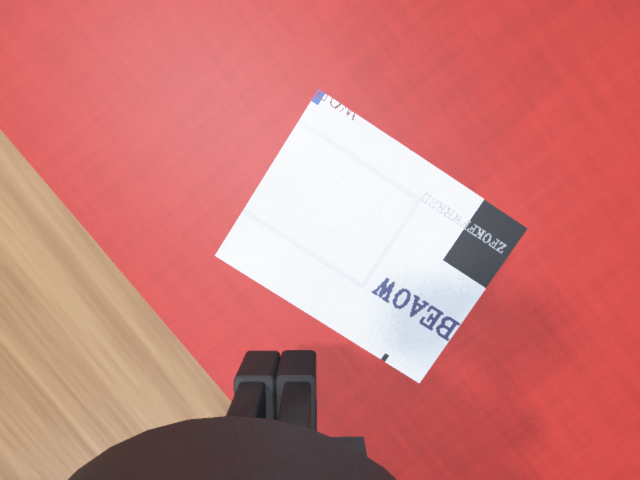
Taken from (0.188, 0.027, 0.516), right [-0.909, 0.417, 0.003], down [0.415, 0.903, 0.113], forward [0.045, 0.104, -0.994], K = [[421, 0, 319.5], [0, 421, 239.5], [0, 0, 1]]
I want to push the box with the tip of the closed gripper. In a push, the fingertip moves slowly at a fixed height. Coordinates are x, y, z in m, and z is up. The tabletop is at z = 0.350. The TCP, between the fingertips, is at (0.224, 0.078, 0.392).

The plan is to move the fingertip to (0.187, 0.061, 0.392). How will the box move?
It slides, and turns counterclockwise by about 30° (seen from above).

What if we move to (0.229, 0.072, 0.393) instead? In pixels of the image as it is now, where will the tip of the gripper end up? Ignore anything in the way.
(258, 381)

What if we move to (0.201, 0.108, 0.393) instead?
(387, 444)

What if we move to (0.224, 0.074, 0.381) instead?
(279, 364)

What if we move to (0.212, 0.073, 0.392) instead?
(308, 360)

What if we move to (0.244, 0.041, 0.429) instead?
(109, 358)

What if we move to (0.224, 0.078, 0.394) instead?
(281, 391)

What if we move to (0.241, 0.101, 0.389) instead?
(263, 469)
